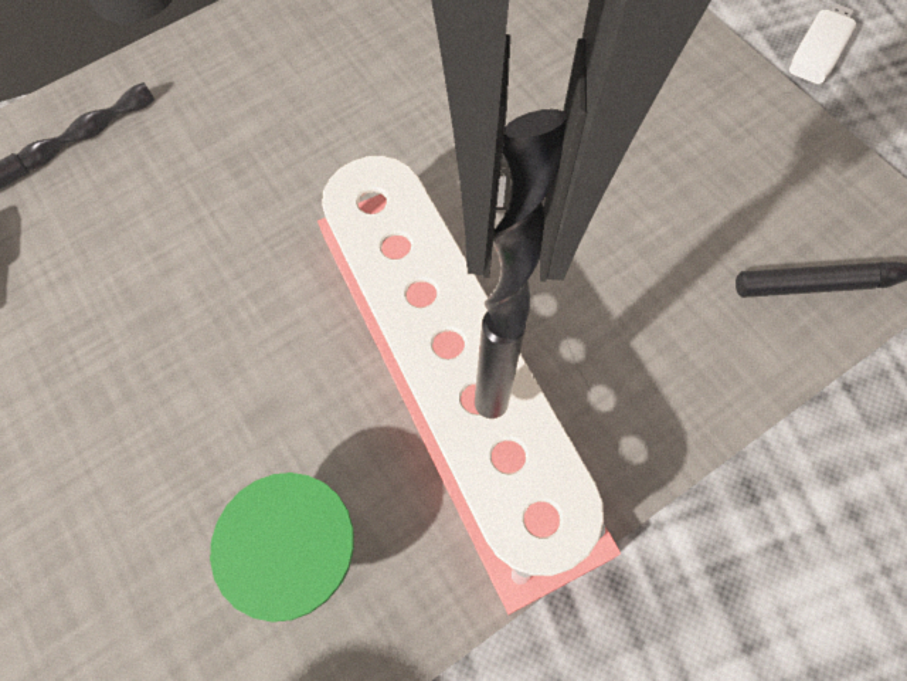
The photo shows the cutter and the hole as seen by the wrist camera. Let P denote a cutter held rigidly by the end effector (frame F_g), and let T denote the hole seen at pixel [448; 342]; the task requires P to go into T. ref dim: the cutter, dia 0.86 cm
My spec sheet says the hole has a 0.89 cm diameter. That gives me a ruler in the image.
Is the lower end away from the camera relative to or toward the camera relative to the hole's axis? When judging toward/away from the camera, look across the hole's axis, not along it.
toward

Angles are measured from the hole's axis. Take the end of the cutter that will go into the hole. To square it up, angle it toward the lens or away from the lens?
Away from the lens

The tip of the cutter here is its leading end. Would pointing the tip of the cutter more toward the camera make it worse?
Yes

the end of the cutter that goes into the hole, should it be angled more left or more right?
right

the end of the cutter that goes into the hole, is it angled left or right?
left

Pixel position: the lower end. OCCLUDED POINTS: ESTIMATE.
(491, 403)

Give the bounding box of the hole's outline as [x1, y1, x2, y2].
[432, 328, 464, 358]

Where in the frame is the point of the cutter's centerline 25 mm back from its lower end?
(497, 362)

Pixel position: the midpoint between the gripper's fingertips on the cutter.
(515, 248)

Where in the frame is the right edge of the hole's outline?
(464, 341)

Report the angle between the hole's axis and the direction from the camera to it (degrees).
23

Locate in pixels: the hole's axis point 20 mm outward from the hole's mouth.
(444, 311)

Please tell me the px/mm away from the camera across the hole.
3.4

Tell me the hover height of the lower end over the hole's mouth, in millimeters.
8.8

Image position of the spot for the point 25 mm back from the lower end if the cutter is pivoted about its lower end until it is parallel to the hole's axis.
(491, 367)

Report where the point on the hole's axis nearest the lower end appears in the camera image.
(446, 329)

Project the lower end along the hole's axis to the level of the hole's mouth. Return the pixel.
(491, 414)
